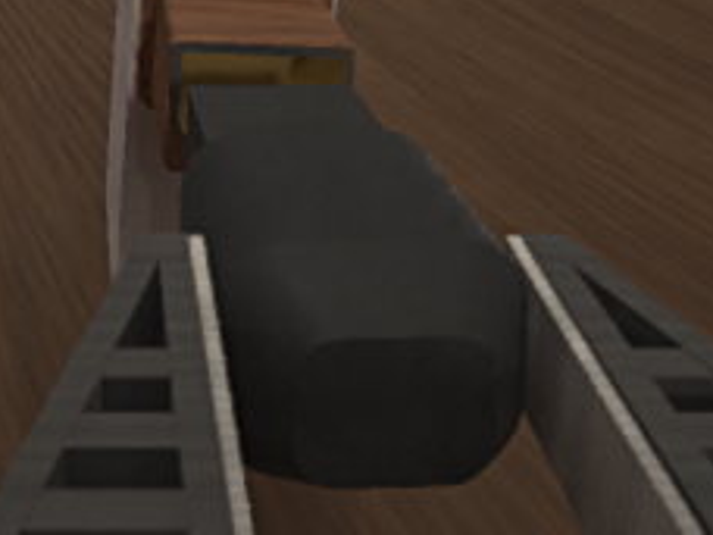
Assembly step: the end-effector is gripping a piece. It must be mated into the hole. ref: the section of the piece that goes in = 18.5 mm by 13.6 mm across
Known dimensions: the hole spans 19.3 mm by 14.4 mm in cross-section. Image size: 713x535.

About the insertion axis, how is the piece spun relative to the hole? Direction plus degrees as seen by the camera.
CCW 3°

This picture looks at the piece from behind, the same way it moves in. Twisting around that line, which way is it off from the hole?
Counterclockwise.

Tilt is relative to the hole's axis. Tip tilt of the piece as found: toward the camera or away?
As found, the tip is tilted 4° away from the camera.

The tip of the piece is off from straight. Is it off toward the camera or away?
away

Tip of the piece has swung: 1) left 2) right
1

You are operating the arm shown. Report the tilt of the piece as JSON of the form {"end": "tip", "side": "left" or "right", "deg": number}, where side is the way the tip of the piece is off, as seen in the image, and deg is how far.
{"end": "tip", "side": "left", "deg": 3}

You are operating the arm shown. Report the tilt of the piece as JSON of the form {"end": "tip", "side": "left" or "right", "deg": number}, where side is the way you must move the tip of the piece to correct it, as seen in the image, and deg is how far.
{"end": "tip", "side": "right", "deg": 3}
